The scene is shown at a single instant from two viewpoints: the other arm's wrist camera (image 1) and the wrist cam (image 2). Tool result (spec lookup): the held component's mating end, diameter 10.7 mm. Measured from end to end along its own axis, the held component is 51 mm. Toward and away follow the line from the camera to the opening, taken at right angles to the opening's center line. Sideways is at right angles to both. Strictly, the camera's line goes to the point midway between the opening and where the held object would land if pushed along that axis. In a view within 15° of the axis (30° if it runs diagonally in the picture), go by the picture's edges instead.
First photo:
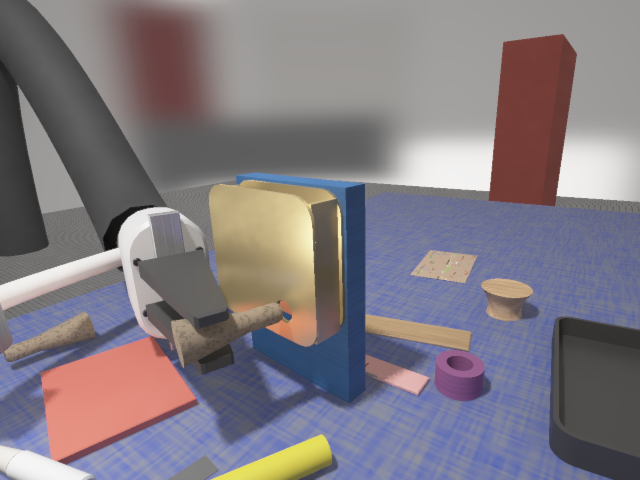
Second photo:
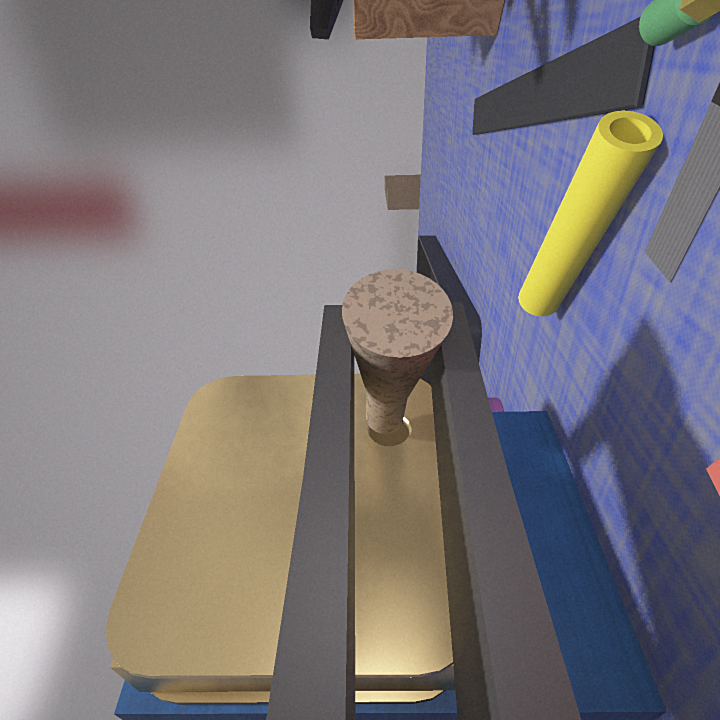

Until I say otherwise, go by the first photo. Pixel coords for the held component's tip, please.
[279, 311]
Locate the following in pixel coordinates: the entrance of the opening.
[283, 311]
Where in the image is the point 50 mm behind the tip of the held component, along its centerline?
[179, 343]
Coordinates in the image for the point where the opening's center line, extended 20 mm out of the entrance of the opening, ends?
[253, 326]
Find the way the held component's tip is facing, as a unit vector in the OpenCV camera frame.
[0.85, -0.21, 0.48]
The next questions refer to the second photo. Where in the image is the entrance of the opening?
[389, 428]
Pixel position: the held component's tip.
[384, 419]
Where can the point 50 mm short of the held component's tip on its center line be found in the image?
[397, 313]
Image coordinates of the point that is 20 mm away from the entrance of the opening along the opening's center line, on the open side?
[390, 379]
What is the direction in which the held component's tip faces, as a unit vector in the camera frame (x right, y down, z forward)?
[-0.01, 0.53, 0.85]
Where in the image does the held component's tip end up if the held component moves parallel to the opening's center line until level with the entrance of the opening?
[384, 427]
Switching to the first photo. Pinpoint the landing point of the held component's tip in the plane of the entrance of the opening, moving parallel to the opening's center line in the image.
[284, 309]
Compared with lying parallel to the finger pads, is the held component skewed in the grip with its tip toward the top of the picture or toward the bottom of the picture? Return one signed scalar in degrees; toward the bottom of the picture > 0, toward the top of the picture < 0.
-2
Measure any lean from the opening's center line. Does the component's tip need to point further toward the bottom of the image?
No
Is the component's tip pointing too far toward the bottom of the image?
Yes
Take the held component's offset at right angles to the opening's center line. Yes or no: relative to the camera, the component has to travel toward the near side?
No
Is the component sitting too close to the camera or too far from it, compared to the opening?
Too close
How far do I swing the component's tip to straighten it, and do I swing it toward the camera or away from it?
15°, away from the camera
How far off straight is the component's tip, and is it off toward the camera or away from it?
15°, toward the camera
